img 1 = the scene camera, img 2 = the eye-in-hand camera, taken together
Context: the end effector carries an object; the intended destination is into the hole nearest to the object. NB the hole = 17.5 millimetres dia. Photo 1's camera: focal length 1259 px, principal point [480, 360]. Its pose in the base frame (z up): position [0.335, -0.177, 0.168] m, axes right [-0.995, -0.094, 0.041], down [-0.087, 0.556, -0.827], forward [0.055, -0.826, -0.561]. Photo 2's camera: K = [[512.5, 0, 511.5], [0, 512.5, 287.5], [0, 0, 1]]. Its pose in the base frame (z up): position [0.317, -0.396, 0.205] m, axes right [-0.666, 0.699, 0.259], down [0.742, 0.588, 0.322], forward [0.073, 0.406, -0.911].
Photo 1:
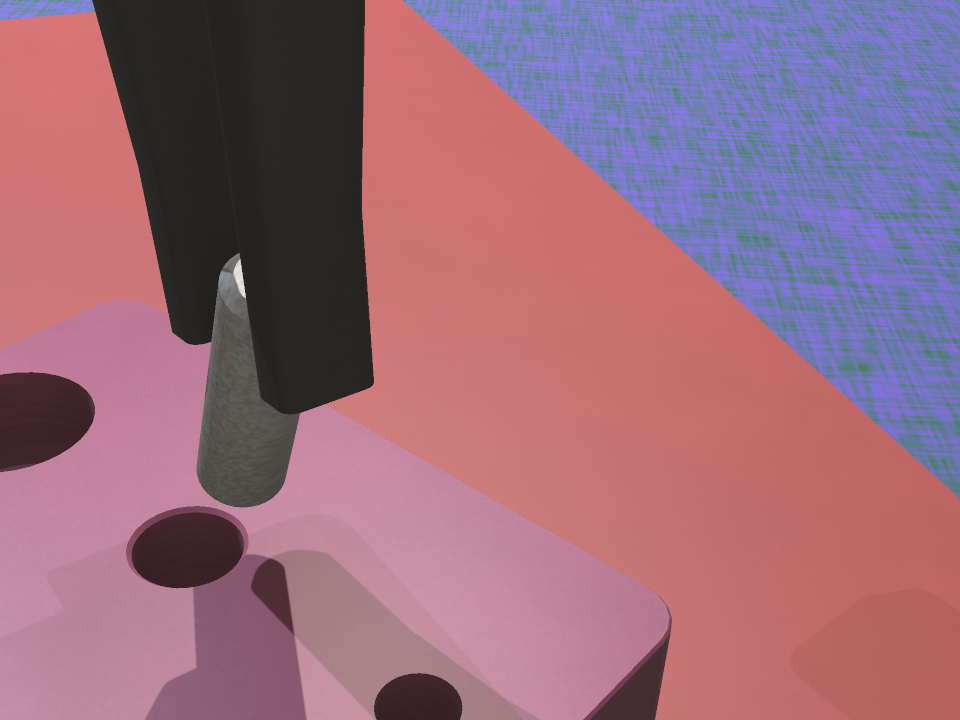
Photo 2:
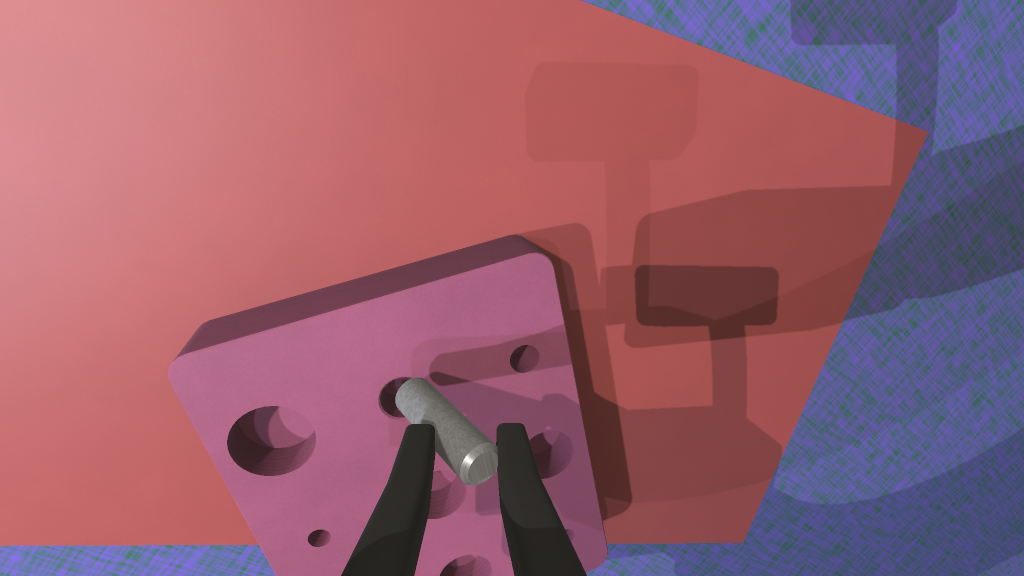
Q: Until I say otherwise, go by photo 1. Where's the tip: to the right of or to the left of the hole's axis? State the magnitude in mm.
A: Right, 9.2 mm

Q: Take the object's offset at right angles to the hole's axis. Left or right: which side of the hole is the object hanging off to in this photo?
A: right

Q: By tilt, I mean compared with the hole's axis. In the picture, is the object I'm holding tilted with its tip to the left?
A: Yes

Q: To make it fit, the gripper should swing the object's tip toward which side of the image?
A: Right

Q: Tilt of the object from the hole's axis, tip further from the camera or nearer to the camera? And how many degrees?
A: Further, 20 deg

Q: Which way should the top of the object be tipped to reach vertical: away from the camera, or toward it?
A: away

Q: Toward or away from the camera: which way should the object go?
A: Toward the camera

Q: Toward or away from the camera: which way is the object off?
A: Away from the camera
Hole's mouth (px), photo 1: [187, 545]
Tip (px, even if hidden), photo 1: [240, 474]
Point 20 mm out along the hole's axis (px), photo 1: [176, 446]
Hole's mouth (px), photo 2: [404, 398]
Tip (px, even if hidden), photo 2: [411, 393]
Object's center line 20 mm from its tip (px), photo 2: [438, 420]
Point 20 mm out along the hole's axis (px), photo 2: [407, 428]
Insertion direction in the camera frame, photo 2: [-0.26, -0.32, 0.91]
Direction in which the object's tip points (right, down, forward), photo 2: [-0.59, -0.30, 0.75]
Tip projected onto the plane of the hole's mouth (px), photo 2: [408, 377]
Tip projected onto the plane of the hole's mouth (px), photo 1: [245, 531]

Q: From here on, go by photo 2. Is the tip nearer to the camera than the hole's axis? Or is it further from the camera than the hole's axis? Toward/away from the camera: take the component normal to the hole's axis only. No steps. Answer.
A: Nearer

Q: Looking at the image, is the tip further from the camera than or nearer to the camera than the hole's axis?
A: Nearer
